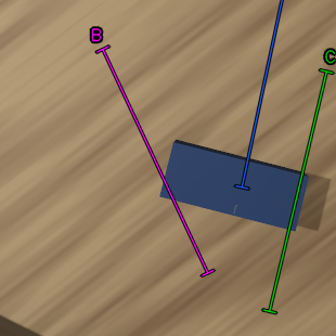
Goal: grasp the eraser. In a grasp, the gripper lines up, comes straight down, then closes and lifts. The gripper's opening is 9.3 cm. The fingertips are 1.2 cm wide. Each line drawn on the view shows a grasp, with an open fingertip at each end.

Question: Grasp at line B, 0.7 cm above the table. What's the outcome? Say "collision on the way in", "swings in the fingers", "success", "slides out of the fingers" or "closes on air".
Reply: slides out of the fingers
